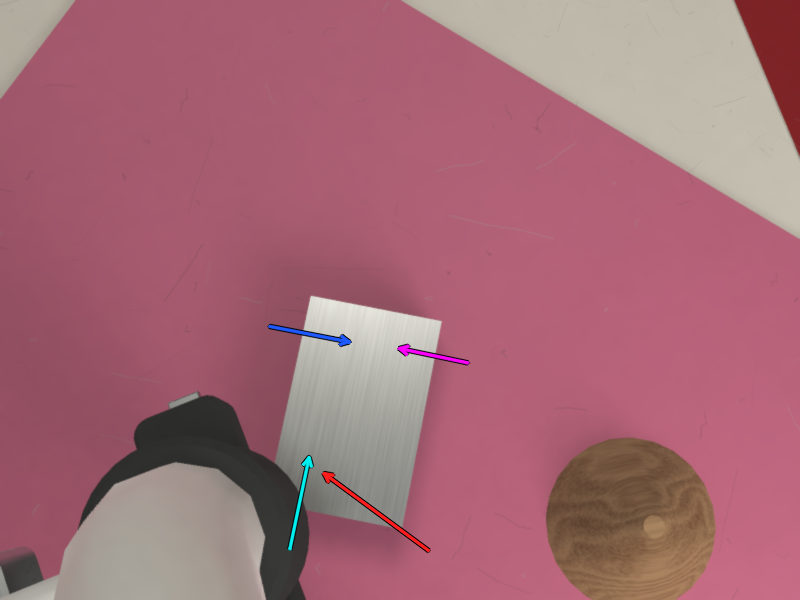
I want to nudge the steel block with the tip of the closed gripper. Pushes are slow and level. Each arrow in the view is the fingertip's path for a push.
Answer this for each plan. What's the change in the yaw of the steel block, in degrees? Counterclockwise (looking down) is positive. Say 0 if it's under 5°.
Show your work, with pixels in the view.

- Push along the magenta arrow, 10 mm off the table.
Center of mass: (356, 413)
Path: (467, 362) to (399, 348)
Looking along the push, its line passes 36 mm right of the center of mass.
Pushing on the right turns it counterclockwise.
Answer: 21
